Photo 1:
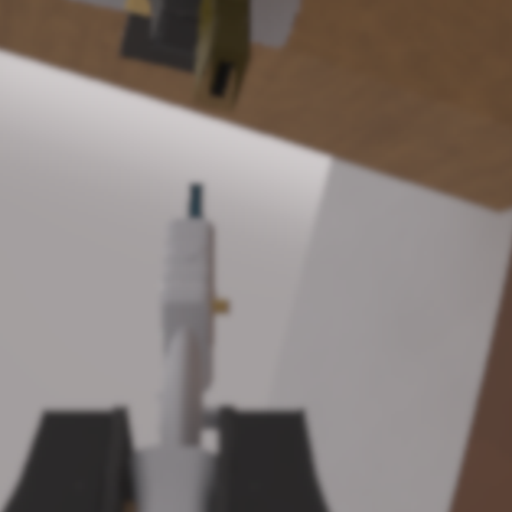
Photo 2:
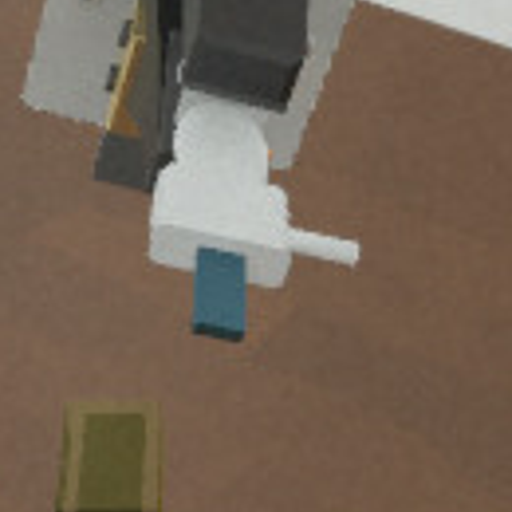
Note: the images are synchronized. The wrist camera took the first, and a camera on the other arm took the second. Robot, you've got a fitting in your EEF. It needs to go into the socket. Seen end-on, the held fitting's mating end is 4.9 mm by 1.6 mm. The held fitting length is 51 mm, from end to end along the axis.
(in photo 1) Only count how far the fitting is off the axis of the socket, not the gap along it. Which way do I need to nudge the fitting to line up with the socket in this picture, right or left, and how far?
Right, 2.1 mm
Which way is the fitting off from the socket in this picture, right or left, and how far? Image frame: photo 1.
Left, 2.1 mm
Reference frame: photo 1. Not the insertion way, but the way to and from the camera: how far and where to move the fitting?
8.9 mm closer to the camera
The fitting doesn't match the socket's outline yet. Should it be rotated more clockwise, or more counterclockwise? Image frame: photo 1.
It should be rotated more clockwise.
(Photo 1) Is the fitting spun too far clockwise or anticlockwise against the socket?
anticlockwise
